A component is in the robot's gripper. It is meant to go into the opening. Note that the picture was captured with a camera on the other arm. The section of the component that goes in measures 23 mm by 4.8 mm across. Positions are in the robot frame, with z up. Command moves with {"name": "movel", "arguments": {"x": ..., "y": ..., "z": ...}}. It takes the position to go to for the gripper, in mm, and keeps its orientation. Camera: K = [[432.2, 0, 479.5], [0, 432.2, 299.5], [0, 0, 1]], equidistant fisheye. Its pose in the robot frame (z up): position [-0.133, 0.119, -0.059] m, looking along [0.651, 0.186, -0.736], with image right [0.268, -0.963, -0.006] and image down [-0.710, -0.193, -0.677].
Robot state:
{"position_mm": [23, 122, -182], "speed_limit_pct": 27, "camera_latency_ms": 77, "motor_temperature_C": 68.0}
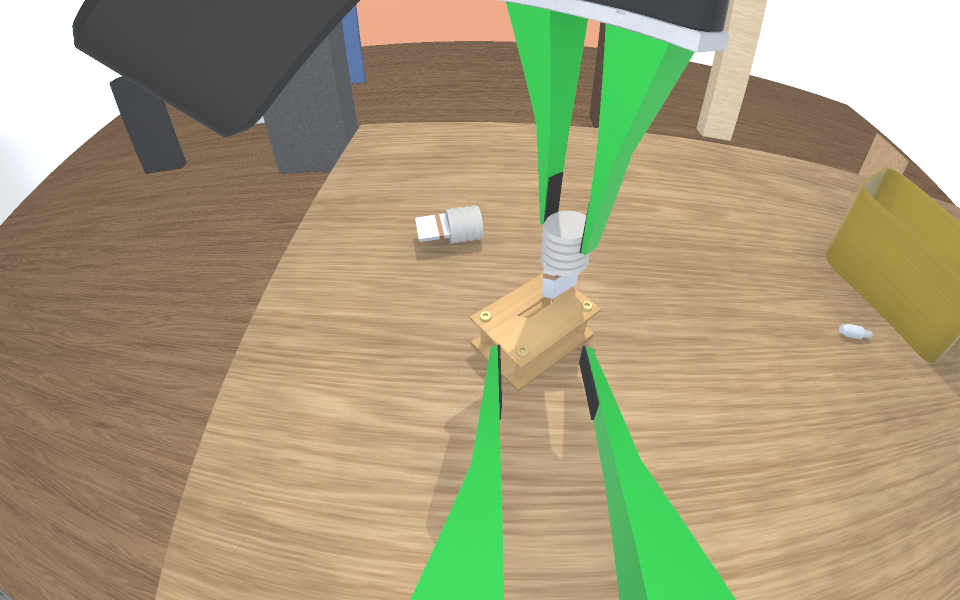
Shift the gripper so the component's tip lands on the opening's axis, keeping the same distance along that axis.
{"name": "movel", "arguments": {"x": 10, "y": 132, "z": -182}}
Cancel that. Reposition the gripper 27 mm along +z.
{"name": "movel", "arguments": {"x": 23, "y": 122, "z": -155}}
